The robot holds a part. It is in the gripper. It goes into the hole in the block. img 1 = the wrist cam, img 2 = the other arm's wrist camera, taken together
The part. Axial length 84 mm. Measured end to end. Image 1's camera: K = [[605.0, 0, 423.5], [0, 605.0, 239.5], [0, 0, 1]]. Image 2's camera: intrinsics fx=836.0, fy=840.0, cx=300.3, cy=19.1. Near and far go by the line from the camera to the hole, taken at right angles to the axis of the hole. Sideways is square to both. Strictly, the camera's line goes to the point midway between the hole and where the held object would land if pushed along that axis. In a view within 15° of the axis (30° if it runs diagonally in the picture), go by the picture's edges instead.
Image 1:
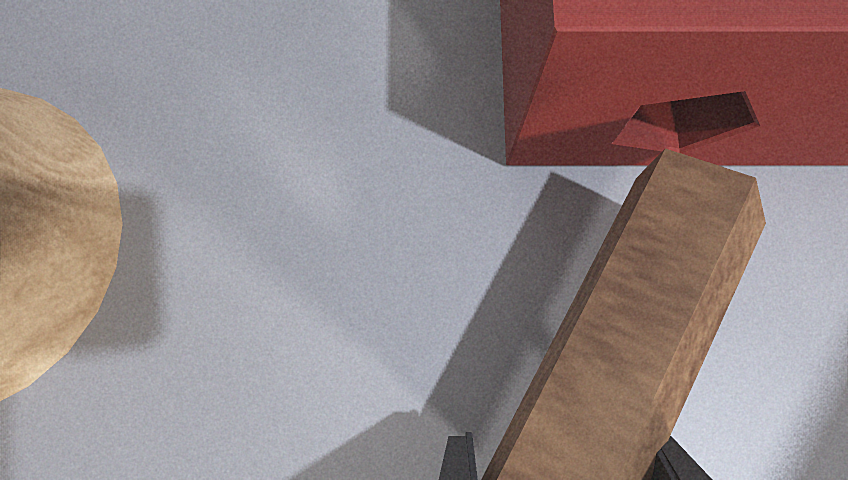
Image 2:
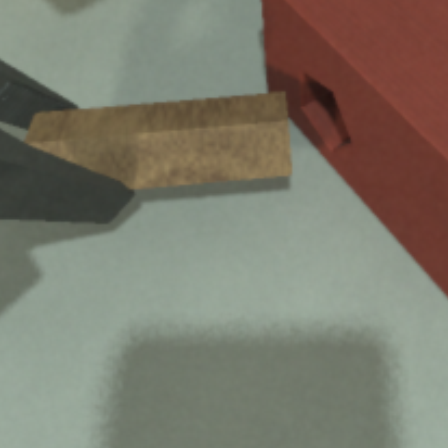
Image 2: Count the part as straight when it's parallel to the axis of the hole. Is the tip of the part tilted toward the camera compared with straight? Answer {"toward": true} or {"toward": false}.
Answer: {"toward": true}
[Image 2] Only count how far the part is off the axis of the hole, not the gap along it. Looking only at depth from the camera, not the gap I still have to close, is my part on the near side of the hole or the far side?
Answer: It's on the near side.
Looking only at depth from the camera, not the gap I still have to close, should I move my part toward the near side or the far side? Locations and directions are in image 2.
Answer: Toward the far side.
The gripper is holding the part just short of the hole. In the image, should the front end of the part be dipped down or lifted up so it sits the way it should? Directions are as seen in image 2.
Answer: up
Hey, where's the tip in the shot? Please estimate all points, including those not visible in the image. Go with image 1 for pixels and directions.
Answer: [701, 190]
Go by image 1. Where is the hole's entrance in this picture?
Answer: [685, 126]
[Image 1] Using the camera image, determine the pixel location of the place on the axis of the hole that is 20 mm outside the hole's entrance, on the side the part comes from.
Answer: [695, 209]
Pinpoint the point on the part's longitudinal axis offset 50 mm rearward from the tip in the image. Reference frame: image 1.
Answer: [603, 391]
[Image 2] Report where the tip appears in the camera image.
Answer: [288, 137]
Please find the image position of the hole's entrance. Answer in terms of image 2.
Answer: [323, 113]
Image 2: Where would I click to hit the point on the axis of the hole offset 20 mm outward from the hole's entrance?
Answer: [274, 140]
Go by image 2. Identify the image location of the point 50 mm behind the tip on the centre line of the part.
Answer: [140, 150]
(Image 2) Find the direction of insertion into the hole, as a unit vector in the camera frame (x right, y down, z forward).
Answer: [0.82, -0.41, 0.40]
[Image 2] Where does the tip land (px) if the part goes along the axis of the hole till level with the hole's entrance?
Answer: [326, 116]
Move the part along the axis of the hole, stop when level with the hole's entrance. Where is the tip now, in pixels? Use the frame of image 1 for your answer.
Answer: [693, 125]
